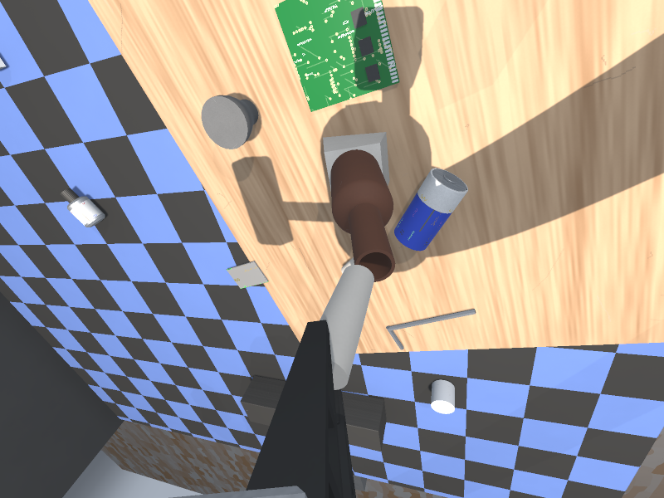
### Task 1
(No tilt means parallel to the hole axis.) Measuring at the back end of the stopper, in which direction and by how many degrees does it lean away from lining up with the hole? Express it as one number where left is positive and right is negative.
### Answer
+18°
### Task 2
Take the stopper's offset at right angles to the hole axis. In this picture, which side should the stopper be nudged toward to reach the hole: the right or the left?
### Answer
It should be nudged toward the right.
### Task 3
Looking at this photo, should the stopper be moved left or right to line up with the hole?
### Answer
It should be moved right.
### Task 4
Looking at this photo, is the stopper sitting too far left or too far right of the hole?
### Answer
It's sitting too far left.
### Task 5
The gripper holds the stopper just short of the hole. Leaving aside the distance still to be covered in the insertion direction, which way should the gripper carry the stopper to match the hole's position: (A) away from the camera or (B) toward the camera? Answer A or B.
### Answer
A
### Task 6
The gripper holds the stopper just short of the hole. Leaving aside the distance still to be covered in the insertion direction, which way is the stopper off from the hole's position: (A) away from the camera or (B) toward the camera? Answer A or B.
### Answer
B
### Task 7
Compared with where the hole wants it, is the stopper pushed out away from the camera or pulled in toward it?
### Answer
Pulled in
